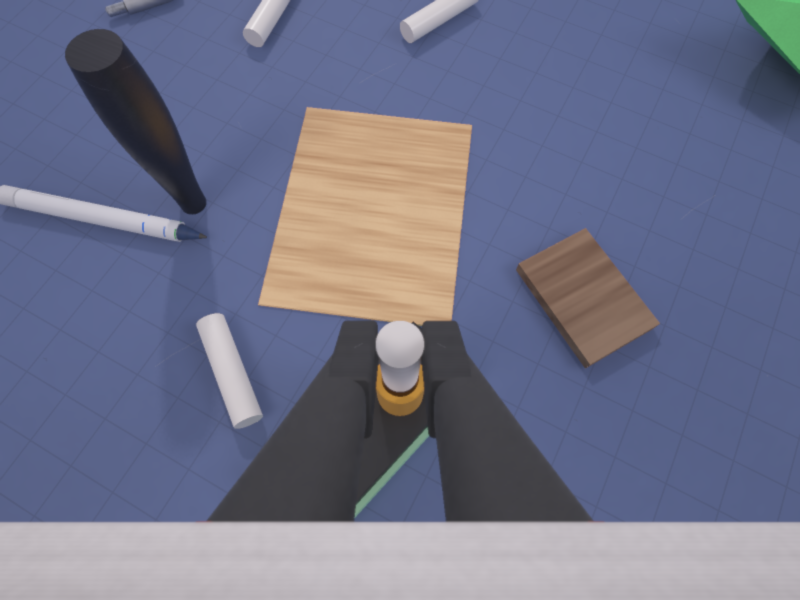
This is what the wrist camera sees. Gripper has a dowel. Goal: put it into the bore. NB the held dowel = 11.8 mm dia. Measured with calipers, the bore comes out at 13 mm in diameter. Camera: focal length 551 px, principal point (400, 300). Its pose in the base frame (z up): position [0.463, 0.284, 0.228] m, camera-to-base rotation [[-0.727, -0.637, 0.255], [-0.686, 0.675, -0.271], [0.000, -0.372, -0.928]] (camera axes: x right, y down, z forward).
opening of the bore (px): (400, 378)
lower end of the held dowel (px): (400, 373)
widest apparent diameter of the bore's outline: 38 px
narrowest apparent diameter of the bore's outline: 37 px
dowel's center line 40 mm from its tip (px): (399, 350)
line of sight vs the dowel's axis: 9 degrees
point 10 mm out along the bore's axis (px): (400, 370)
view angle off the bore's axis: 14 degrees
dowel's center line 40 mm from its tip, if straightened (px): (400, 335)
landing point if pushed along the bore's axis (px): (400, 380)
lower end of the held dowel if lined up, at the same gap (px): (400, 371)

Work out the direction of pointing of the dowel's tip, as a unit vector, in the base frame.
[0.06, -0.07, -1.00]

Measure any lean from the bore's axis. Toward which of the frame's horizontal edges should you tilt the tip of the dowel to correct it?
Toward the bottom edge

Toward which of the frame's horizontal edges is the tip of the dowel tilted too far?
Toward the top edge

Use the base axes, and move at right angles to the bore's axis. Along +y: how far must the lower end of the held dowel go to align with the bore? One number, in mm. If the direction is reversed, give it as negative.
-0.5

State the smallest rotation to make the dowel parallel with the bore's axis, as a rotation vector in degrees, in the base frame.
[4, 4, 0]

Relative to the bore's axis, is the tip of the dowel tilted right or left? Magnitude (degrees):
0 degrees

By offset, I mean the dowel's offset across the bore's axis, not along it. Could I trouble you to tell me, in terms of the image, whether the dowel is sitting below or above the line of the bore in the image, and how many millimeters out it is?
Below, 0.7 mm
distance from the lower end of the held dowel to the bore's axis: 0.7 mm
